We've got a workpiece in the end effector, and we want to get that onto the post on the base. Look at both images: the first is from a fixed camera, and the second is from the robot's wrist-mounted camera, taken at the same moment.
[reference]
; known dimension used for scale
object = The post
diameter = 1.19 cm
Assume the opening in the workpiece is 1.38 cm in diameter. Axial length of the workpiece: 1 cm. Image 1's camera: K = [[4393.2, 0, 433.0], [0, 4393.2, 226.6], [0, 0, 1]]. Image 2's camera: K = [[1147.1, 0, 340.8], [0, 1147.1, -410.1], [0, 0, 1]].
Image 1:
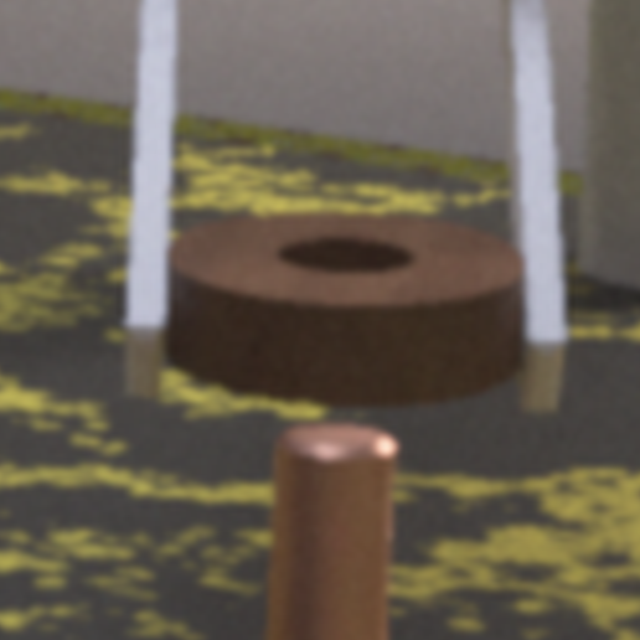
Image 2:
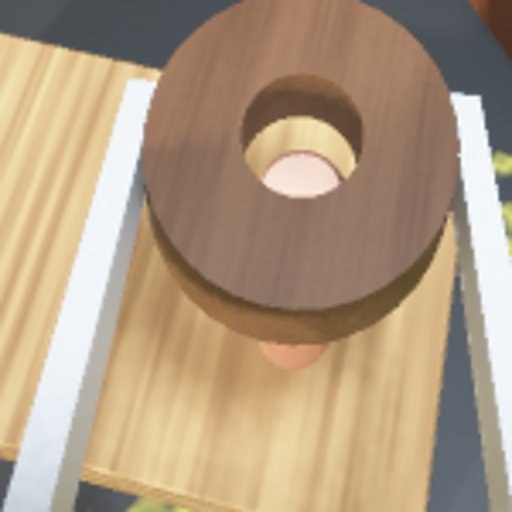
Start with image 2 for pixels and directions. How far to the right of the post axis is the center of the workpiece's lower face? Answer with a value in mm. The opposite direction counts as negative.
-0.3
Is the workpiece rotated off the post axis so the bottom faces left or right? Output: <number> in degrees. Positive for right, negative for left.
-1
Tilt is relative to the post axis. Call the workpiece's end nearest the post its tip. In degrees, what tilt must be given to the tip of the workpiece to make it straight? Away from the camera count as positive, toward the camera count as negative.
+6°
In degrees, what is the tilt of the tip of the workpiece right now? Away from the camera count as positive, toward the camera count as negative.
-6°
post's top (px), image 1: (335, 435)
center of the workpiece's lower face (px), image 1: (342, 356)
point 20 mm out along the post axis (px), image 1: (344, 236)
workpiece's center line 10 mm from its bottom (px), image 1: (346, 259)
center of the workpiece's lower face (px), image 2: (299, 174)
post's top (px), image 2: (300, 197)
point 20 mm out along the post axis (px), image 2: (304, 136)
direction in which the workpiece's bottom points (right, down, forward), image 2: [-0.06, 0.77, 0.63]
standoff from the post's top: 7.9 mm
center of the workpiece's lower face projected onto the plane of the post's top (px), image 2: (298, 197)
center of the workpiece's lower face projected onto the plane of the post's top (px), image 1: (339, 435)
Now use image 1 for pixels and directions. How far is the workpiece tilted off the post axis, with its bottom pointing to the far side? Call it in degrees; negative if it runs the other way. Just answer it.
6
